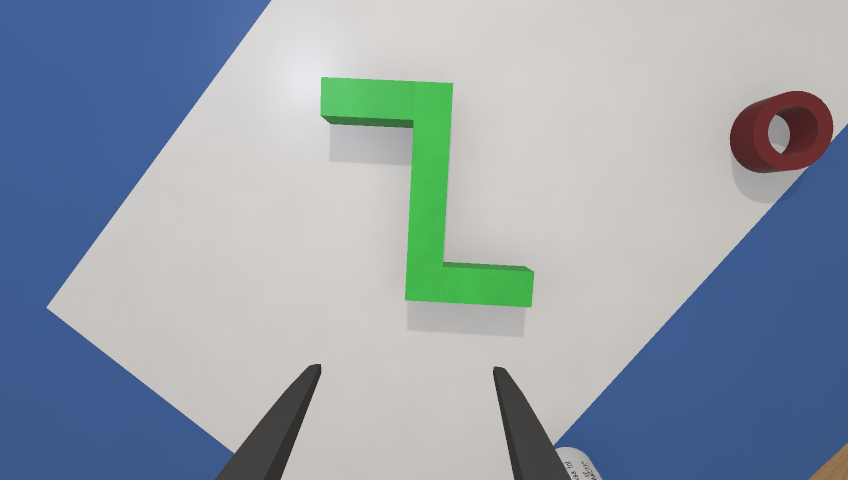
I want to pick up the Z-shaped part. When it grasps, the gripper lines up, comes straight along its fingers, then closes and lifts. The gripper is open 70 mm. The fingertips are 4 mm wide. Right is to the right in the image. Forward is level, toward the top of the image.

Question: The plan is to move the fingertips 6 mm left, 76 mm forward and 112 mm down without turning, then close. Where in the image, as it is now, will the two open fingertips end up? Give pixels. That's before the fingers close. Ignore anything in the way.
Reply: [359, 193] and [459, 193]

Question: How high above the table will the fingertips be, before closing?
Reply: 12 mm

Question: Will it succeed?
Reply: Yes

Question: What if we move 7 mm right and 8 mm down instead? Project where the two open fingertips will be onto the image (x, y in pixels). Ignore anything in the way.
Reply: [342, 359] and [505, 361]

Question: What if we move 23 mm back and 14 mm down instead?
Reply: [332, 404] and [487, 406]

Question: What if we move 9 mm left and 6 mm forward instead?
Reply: [299, 353] and [472, 355]

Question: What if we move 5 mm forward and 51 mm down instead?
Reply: [349, 318] and [477, 319]

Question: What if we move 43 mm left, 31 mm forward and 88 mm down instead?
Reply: [295, 262] and [404, 263]

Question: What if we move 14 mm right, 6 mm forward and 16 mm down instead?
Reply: [363, 338] and [519, 340]

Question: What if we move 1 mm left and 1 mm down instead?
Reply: [320, 366] and [491, 369]
